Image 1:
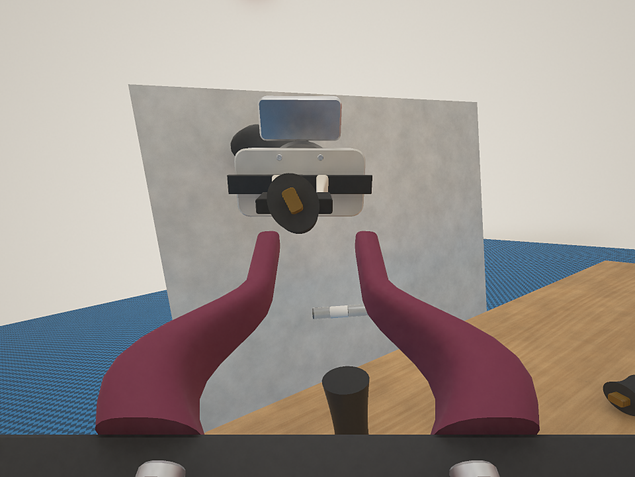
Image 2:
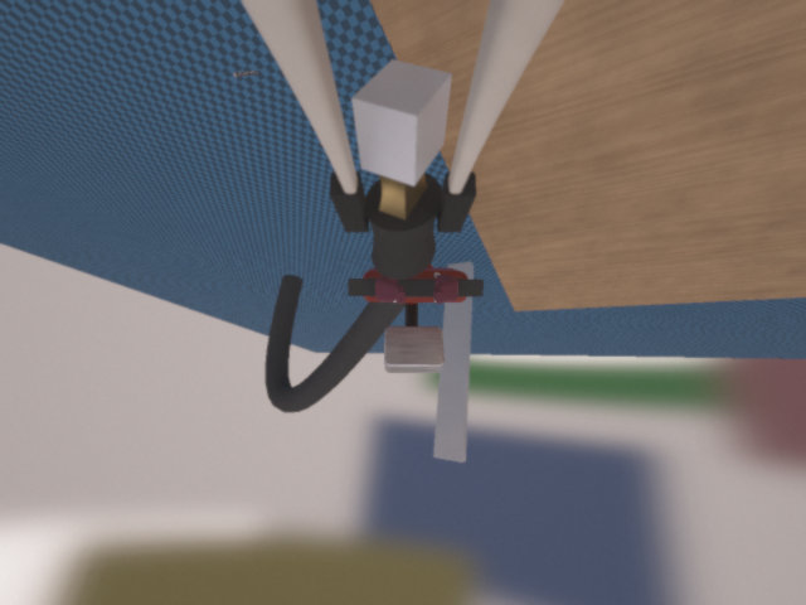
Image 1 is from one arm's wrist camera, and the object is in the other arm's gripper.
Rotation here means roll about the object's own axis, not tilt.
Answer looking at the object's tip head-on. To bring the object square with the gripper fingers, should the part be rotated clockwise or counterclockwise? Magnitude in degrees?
Clockwise, 26 degrees
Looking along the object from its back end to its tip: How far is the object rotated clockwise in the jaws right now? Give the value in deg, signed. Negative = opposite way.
26
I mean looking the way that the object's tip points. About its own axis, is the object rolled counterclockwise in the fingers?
No
